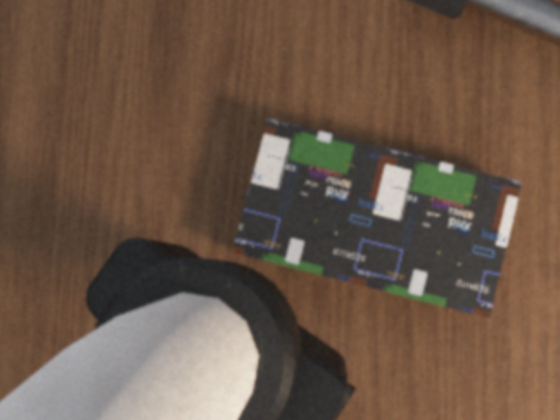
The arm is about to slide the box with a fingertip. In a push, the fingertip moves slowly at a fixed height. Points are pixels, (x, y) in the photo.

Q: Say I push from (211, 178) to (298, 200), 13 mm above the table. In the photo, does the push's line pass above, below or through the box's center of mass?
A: Through it

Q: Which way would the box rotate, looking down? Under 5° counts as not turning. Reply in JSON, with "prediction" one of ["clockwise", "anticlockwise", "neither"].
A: {"prediction": "neither"}
